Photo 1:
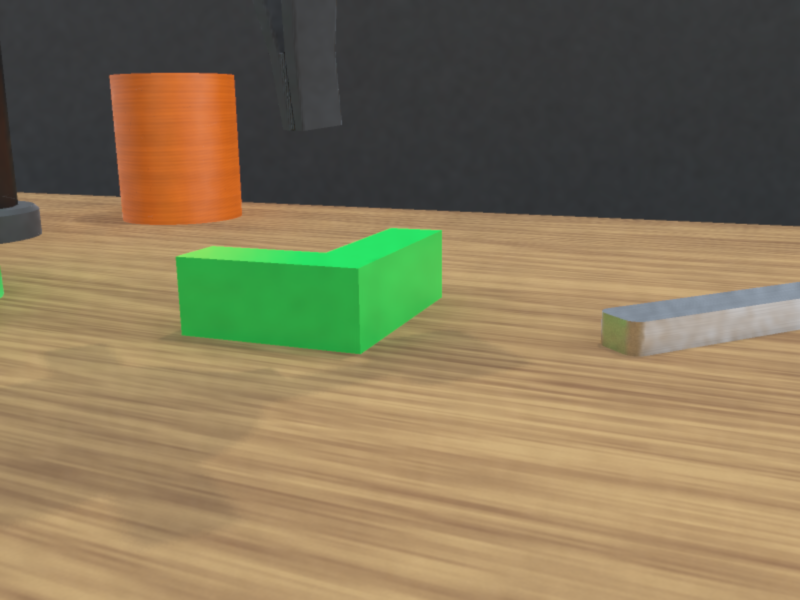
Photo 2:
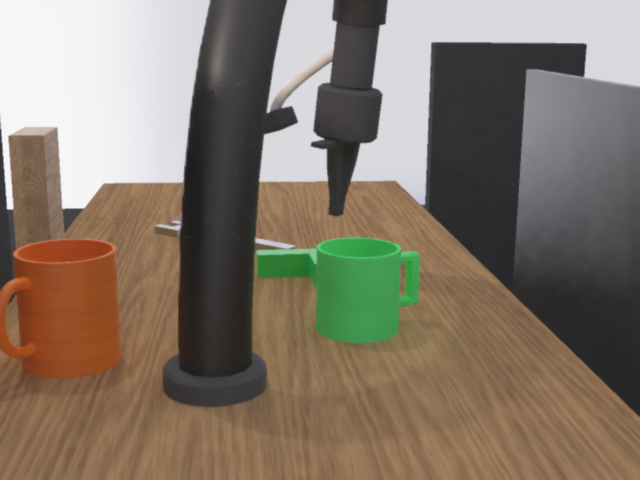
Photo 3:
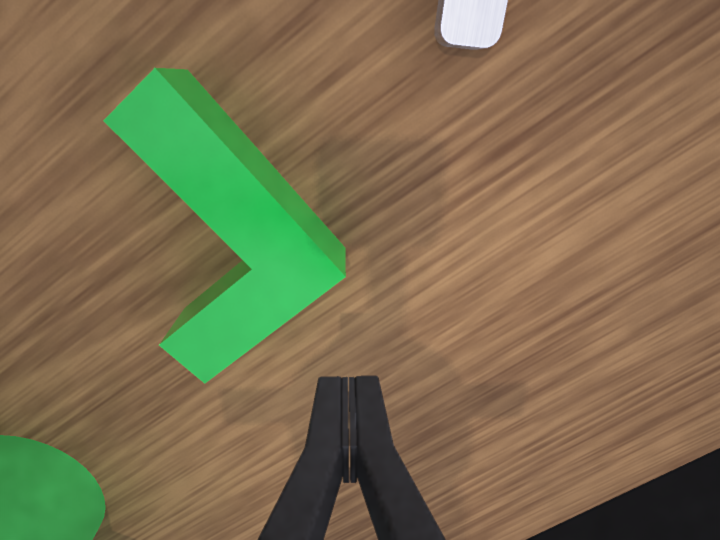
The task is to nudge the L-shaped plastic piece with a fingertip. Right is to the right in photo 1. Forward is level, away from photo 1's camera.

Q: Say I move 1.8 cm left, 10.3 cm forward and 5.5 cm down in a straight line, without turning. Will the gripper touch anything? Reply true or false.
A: false
